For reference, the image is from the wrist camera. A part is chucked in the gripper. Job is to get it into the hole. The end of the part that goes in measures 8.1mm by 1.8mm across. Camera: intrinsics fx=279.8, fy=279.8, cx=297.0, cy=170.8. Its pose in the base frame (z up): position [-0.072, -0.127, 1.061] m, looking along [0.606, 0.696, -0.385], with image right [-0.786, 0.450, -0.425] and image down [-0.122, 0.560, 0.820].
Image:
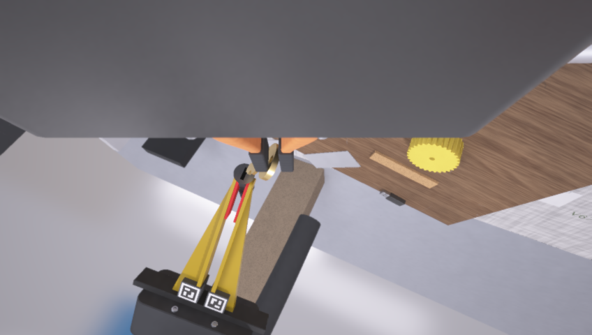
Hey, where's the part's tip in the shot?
(247, 170)
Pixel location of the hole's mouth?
(244, 173)
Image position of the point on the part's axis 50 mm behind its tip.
(275, 159)
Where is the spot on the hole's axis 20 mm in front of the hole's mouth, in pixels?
(242, 165)
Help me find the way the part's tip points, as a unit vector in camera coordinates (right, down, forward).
[-0.41, 0.10, 0.91]
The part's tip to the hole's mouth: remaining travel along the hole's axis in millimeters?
Unclear from this far: roughly 9 to 28 mm. A closer look would help.
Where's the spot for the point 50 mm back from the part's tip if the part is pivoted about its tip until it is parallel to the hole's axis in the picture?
(244, 140)
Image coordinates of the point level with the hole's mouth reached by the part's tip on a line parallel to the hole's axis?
(248, 175)
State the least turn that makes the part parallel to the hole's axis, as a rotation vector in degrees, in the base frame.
[1, 1, 19]
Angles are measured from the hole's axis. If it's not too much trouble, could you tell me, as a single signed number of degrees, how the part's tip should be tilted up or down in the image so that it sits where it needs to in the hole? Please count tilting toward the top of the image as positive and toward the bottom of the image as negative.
-8°
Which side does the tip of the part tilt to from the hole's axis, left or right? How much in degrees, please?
left, 17 degrees
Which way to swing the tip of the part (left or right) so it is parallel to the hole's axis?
right
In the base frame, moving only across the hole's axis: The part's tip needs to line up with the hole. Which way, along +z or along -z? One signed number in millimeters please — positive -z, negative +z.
0
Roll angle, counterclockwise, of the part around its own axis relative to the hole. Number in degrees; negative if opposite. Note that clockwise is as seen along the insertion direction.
4
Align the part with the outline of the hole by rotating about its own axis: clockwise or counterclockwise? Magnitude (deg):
clockwise, 4 degrees
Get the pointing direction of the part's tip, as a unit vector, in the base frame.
[0.86, 0.50, -0.09]
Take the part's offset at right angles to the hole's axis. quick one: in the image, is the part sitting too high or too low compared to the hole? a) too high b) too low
b
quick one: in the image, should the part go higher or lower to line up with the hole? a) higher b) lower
a
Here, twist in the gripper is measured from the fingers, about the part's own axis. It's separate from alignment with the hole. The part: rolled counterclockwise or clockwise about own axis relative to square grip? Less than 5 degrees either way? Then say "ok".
clockwise
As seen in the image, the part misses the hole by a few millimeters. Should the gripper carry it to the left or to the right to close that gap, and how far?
To the left, 3 mm
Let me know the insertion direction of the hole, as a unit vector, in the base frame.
[0.65, 0.75, -0.09]
